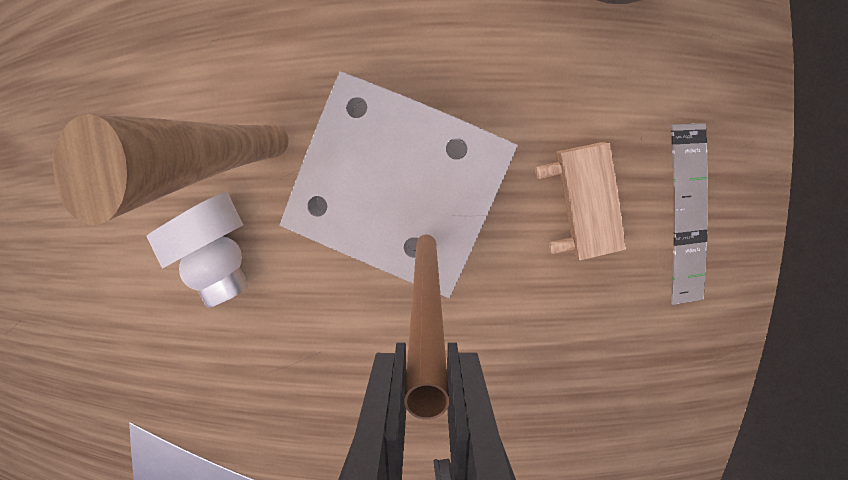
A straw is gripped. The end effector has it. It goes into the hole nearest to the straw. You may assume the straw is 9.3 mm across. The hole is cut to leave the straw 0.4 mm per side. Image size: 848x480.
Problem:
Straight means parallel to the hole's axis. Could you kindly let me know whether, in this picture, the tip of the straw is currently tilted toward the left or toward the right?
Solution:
The tip is tilted toward the left.

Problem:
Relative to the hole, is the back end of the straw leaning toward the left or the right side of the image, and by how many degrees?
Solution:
Toward the right side, 2 degrees

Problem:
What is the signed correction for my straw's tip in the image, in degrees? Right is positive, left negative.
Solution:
2°

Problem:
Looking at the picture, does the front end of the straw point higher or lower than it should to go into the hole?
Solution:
higher

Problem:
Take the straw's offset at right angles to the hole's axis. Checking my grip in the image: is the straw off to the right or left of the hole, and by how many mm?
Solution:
Right, 6 mm

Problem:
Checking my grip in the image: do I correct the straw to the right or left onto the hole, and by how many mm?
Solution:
Left, 6 mm

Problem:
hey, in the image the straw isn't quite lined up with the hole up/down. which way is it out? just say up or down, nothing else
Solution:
up

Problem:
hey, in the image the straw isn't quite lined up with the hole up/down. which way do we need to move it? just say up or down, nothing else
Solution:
down
